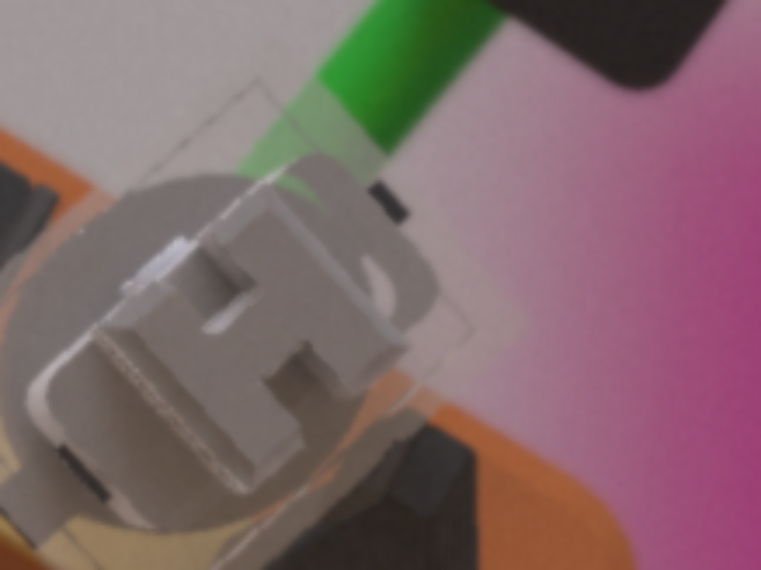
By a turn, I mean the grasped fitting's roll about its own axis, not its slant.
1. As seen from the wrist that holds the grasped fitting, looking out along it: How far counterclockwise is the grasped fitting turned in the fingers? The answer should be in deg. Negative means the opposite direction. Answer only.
17
